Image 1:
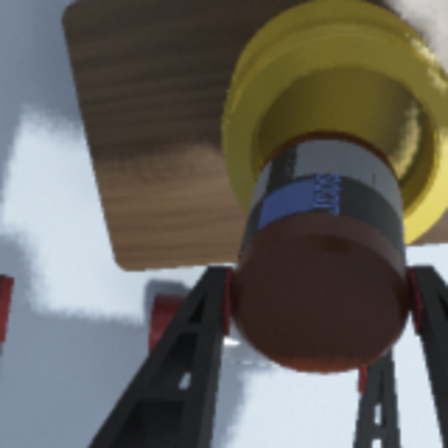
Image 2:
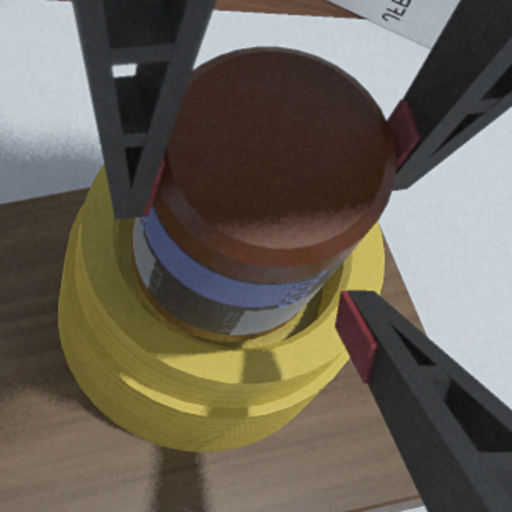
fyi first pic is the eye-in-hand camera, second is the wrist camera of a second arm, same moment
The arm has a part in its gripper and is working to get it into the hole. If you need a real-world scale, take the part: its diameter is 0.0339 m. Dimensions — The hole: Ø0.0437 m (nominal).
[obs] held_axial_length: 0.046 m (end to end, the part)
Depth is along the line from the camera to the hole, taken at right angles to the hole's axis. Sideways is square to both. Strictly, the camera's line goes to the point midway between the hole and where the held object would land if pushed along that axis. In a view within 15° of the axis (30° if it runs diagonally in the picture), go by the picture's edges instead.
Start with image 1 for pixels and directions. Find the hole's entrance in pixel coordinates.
(346, 155)
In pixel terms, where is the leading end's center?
(328, 191)
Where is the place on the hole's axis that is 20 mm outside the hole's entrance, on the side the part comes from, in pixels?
(352, 189)
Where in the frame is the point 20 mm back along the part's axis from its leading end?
(324, 238)
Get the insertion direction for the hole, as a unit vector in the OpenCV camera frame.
[0.02, -0.48, 0.88]
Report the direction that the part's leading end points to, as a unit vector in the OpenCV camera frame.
[0.09, -0.57, 0.82]
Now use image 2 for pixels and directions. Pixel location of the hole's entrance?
(232, 238)
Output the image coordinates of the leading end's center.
(223, 254)
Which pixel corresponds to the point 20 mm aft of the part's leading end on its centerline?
(242, 214)
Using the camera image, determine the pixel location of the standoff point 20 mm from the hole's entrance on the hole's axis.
(257, 187)
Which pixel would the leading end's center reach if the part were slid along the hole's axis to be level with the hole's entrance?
(215, 270)
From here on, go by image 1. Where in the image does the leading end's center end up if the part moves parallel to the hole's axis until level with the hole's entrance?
(326, 179)
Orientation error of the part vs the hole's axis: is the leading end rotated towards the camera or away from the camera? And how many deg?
6° towards
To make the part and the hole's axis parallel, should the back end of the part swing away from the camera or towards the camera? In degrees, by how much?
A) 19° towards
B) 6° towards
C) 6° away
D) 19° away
B
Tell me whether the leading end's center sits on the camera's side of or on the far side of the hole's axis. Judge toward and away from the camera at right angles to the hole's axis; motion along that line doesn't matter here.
Far side
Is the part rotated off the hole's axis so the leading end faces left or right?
Right
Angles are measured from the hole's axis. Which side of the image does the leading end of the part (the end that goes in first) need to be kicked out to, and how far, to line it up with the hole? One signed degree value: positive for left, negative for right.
5°
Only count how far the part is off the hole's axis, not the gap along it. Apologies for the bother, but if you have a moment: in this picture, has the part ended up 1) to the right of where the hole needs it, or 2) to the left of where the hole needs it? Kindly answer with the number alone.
2
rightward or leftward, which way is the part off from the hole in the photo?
leftward
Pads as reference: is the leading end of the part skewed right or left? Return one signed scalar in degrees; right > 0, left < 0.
4
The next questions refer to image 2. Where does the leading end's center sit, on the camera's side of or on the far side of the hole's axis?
Camera's side
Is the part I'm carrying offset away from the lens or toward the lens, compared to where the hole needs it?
It's offset toward the lens.
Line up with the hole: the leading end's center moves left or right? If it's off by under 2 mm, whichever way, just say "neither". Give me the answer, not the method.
neither
